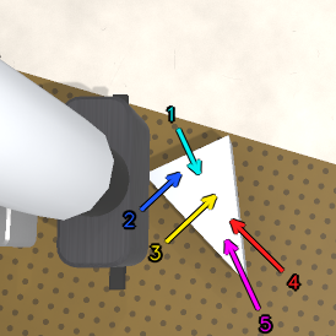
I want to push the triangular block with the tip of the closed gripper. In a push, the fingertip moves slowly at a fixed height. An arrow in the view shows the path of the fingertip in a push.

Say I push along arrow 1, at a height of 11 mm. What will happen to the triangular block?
It slides along with almost no turn.
